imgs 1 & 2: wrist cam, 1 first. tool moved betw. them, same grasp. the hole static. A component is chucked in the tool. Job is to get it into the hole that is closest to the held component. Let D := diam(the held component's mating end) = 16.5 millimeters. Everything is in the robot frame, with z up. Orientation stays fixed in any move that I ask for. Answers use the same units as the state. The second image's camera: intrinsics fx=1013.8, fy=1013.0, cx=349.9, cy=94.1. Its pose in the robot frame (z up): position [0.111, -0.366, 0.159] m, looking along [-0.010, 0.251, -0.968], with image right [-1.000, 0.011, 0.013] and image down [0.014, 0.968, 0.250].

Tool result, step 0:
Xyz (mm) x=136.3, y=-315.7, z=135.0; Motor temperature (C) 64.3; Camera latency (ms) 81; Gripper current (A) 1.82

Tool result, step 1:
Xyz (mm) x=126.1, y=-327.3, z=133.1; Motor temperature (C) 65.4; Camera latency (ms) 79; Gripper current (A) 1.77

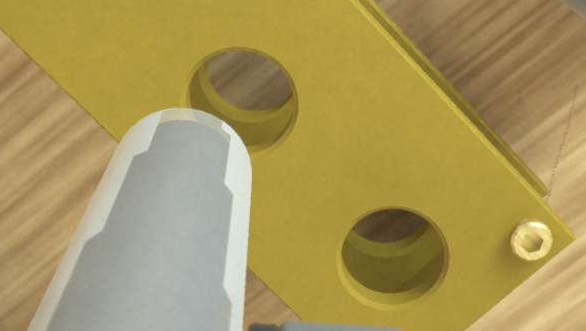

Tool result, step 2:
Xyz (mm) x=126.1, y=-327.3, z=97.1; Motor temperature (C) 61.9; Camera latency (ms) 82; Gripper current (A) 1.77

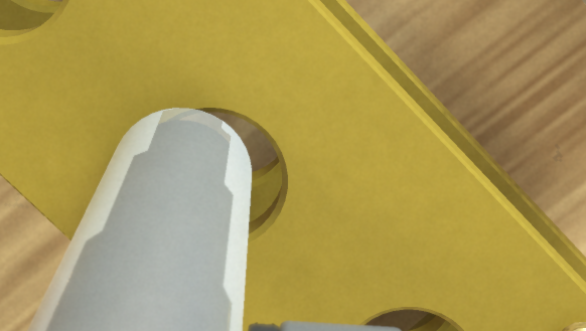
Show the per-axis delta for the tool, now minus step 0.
x=-10.2, y=-11.6, z=-37.9
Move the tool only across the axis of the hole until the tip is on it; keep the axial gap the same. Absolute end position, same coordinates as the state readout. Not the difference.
x=123.1, y=-325.0, z=97.1
